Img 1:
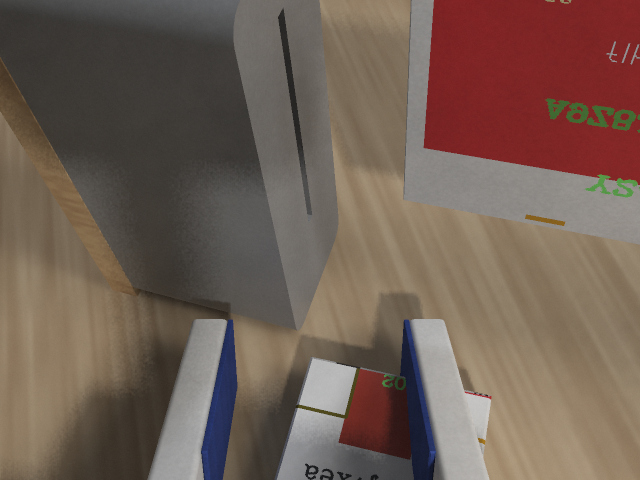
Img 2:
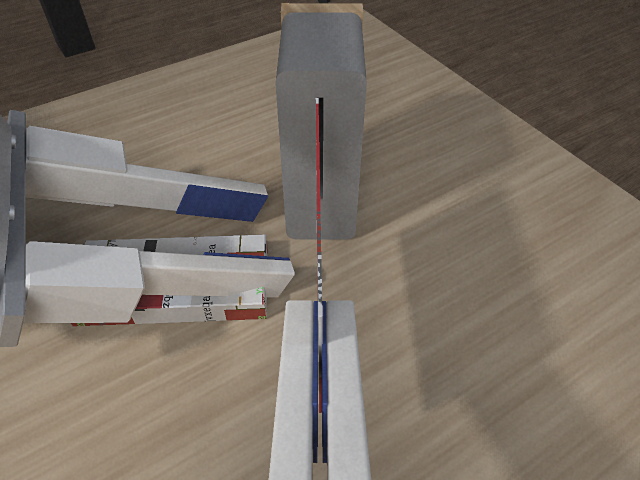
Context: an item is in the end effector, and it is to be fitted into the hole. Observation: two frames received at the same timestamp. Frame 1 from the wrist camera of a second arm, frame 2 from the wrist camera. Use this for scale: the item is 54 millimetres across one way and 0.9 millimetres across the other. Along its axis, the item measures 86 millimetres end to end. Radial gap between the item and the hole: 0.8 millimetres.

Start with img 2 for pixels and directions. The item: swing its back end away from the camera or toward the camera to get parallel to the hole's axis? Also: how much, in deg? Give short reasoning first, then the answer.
If it were straight, the item would be seen about 41° from end-on
It's seen about 41° from end-on
Its back end leans 41 - 41 = 0°
Answer: 0°
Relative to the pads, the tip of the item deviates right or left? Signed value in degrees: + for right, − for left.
-1
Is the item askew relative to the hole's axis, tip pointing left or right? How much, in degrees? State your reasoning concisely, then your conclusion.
Tip at (317, 159)
50 mm back along its center line: (318, 265)
If it were straight, that would be at (315, 265)
The difference has a component of 3.5 px right
At about 3.22 px/mm, that's 3.5 / 3.22 = 1.1 mm
Its back end leans asin(1.1 / 50) = 1° that way, so its tip points left
Answer: 1° left
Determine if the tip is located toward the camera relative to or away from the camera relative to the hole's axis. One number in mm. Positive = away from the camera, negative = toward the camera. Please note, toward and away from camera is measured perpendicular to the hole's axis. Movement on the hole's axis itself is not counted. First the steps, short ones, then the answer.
Img 2: tip at (317, 159), hole at (320, 154)
Img 1: tip at (407, 97), hole at (298, 133)
Let g be the gap along the axis, d the offset away from img 2's camera, and s the offset to the right in img 2
s ≈ -1.1 mm
In img 2 it looks 2.1 mm out along the axis: 0.65 g + 0.76 d = 2.1
In img 1 it looks 16.6 mm out along the axis: 0.96 g + 0.22 d + 0.19 s = 16.6
Solving: g = 21.0 mm, d = -15.2 mm
Answer: -15.2
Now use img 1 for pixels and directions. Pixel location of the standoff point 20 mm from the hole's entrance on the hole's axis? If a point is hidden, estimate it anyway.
(400, 153)
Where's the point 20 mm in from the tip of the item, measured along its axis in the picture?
(531, 116)
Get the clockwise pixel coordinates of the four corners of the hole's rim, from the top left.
(283, 7), (312, 215), (308, 224), (277, 17)
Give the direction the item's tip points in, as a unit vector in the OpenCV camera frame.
[-0.95, -0.20, 0.23]
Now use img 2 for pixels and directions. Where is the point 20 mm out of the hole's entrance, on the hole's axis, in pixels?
(319, 187)
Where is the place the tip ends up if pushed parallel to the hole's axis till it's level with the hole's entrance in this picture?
(318, 124)
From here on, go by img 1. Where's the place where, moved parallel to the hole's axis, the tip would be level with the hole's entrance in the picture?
(287, 76)
